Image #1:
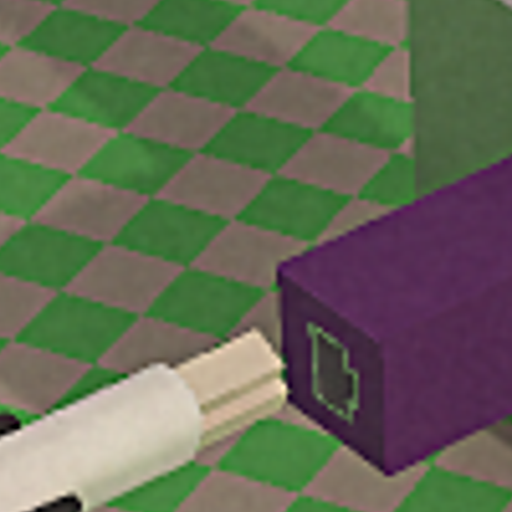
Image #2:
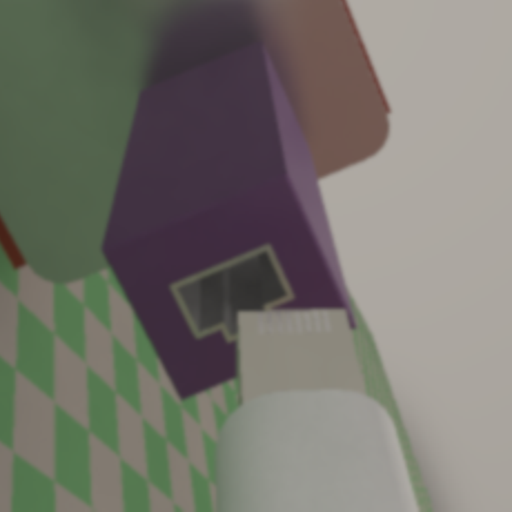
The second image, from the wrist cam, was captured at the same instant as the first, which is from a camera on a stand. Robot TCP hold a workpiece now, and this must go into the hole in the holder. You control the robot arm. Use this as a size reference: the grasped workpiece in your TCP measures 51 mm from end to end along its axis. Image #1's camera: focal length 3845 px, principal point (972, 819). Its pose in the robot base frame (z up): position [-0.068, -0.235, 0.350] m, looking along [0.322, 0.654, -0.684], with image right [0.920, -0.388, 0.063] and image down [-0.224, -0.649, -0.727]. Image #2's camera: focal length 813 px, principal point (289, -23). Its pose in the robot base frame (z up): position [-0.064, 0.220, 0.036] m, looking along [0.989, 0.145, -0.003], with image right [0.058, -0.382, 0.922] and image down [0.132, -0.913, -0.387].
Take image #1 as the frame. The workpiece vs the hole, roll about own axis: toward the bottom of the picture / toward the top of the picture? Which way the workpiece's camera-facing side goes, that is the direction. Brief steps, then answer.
Across its tip, its midline runs from (244, 346) to (281, 392)
Matched to the hole, that would run from (244, 355) to (282, 383)
So it's rolled about 24° toward the bottom of the picture
Answer: Down
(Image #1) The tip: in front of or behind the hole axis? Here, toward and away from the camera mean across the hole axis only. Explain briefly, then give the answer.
Image #1: tip at (263, 369), hole at (330, 372)
Image #2: tip at (290, 335), hole at (232, 291)
Let g be the gap along the axis, d the offset away from image #1's camera, and s the offset downward in image #1
s ≈ -4.5 mm
In image #1 it looks 8.2 mm out along the axis: 0.88 g + 0.47 d = 8.2
In image #2 it looks 6.1 mm across the axis (right is positive): -0.9 d - 0.45 s = 6.1
Solving: g = 11.7 mm, d = -4.5 mm
Answer: In front
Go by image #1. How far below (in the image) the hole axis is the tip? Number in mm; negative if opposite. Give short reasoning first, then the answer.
Tip at (263, 369), hole at (330, 372)
Gap along the axis ≈ 11.8 mm
Pushed straight in, it lands at (330, 337)
Its miss has a component of 32.3 px toward the top of the picture
Scale that way ≈ 7.13 px/mm
Offset = 32.3 / 7.13 = 4.5 mm
Answer: -4.5
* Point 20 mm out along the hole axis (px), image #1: (217, 428)
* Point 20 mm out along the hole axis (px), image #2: (237, 412)
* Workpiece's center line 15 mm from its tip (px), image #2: (305, 442)
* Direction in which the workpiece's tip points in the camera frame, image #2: [-0.09, -0.22, 0.97]
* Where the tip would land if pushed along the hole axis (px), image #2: (281, 273)
